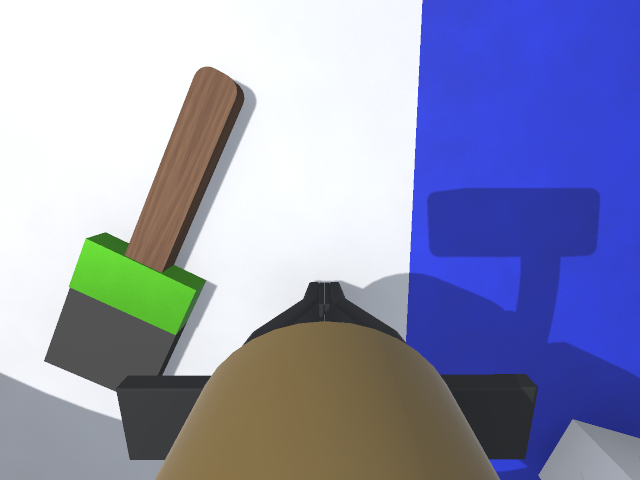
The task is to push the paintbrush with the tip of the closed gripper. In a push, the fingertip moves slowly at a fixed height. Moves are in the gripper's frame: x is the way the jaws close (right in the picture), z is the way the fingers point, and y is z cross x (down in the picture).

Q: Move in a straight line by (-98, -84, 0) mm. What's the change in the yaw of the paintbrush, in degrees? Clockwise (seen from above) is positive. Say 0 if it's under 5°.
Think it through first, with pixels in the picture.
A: The push goes from (324, 303) to (97, 126).
In the picture, it goes mostly left.
The center of mass is at (144, 273).
The push's line passes above the center of mass.
Pushing left, above the center of mass, turns it counterclockwise.
Answer: -38

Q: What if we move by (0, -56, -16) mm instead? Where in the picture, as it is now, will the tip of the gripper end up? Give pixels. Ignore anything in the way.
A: (323, 192)
